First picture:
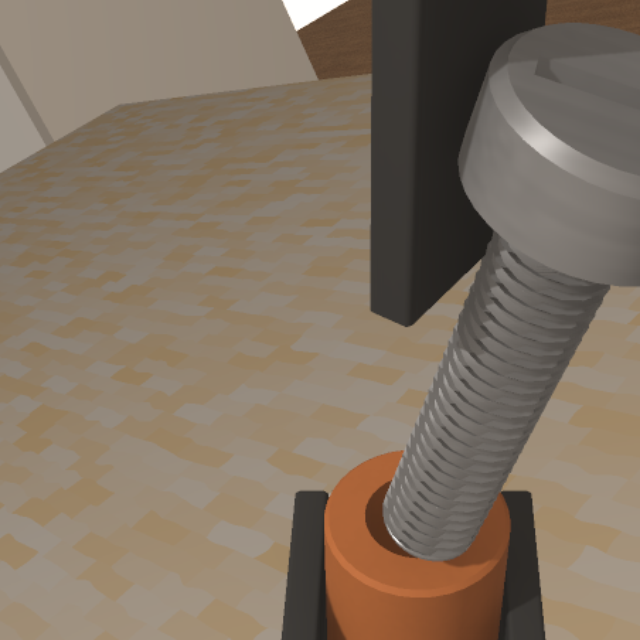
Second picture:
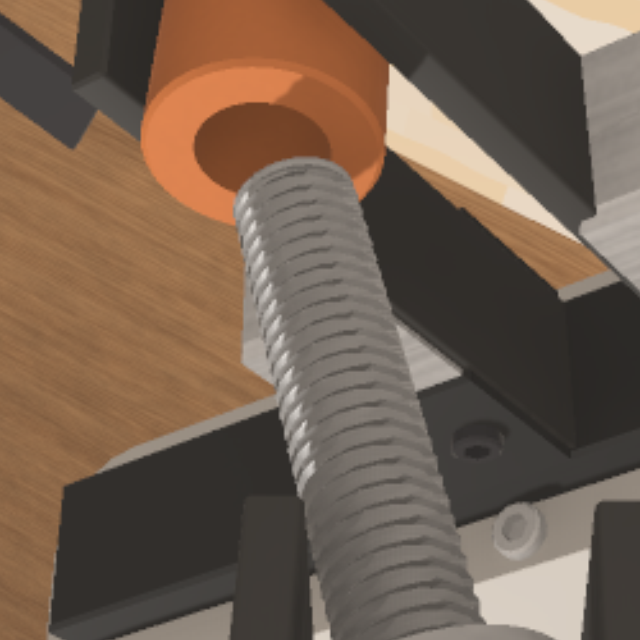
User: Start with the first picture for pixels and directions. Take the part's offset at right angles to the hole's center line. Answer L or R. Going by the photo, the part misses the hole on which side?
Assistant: R
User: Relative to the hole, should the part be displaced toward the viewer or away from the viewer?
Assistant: Away from the viewer
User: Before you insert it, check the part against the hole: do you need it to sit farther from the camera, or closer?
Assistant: Farther
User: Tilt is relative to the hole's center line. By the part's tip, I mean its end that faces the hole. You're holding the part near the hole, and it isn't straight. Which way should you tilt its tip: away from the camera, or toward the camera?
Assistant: toward
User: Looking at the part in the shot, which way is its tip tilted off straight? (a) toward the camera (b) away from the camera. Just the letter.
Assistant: b
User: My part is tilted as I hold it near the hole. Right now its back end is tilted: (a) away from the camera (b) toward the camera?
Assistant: b
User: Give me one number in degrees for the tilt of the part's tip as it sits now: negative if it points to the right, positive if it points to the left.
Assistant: +13°
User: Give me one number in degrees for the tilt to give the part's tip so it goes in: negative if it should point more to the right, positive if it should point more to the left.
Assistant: -13°
